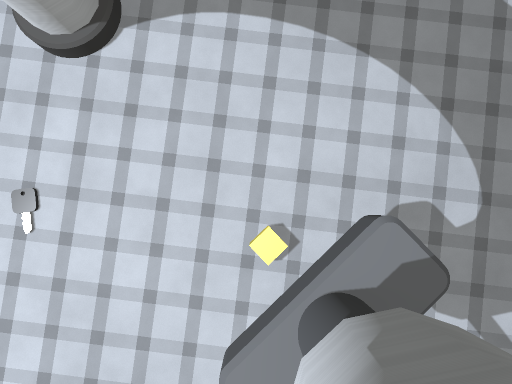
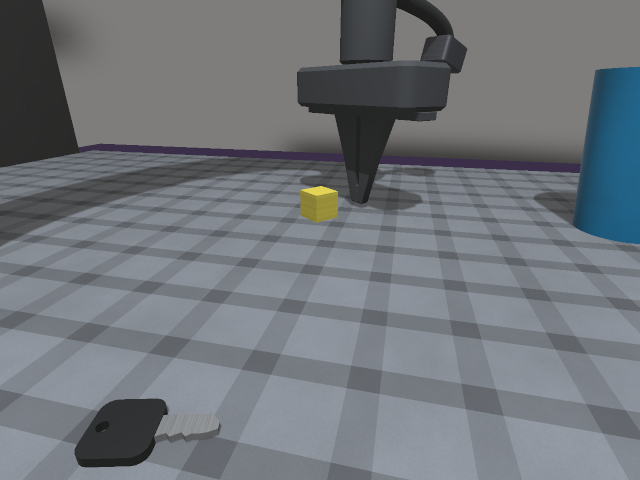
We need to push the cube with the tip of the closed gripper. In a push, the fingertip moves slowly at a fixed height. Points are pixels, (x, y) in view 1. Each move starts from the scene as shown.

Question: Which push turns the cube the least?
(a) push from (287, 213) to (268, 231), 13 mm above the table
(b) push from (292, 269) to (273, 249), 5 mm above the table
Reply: (b)

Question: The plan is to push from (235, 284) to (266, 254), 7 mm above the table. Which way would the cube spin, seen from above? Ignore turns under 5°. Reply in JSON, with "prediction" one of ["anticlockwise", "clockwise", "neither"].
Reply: {"prediction": "anticlockwise"}

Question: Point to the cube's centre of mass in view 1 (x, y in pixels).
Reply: (268, 244)

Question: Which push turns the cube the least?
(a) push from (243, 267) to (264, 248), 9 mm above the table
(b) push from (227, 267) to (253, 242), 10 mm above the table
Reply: (a)

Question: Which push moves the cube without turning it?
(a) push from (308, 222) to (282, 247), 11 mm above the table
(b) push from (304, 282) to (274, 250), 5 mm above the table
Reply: (b)
